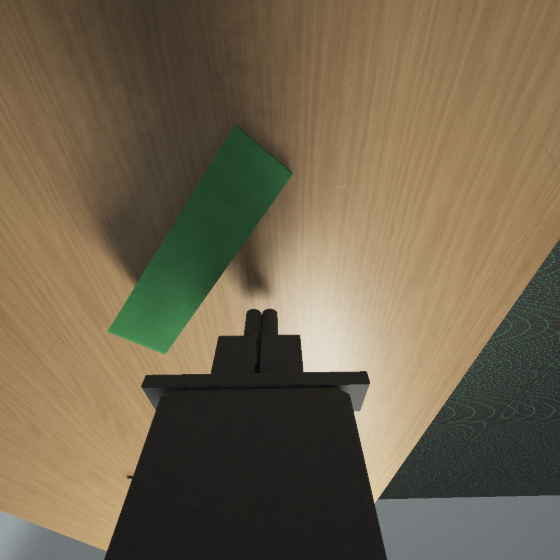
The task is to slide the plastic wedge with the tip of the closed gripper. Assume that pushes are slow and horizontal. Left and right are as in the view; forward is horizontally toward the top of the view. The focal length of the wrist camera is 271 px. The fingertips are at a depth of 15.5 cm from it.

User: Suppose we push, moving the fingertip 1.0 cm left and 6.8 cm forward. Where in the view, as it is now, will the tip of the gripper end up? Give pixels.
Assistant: (230, 200)

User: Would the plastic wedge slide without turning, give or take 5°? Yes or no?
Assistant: No
